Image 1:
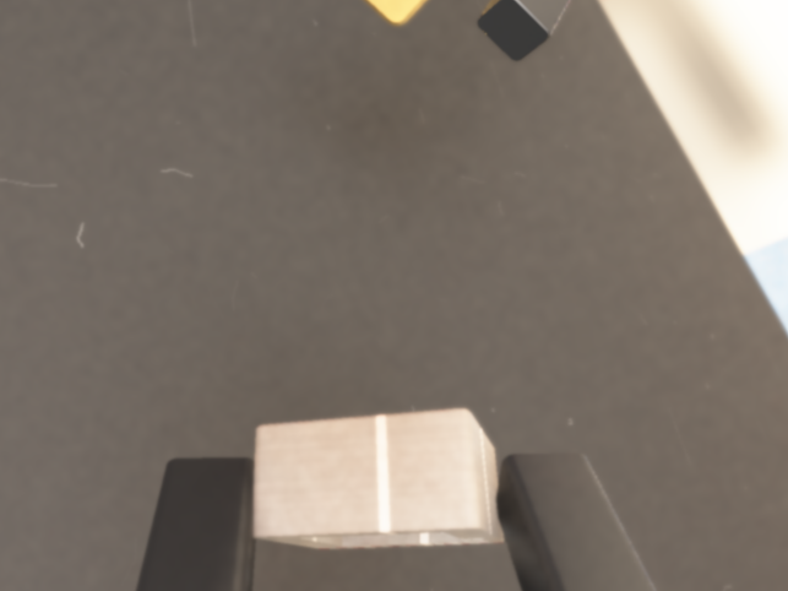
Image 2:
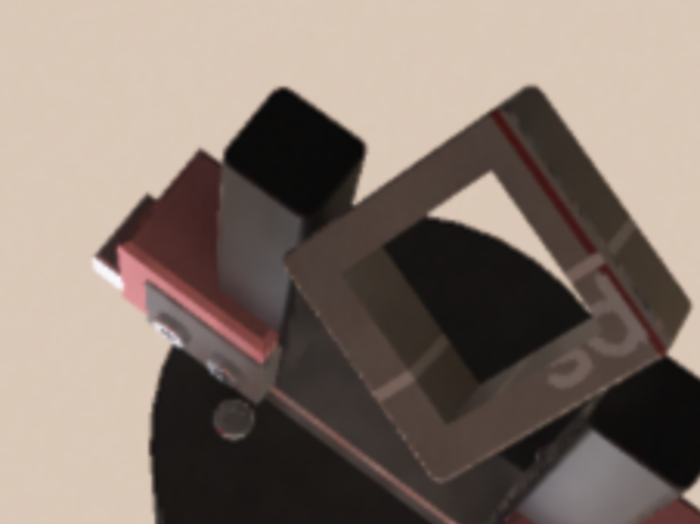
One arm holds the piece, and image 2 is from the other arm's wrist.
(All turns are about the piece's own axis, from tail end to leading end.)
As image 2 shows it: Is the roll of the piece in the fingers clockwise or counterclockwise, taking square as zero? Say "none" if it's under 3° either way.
Clockwise
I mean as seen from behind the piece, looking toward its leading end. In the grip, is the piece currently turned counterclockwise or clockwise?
Counterclockwise
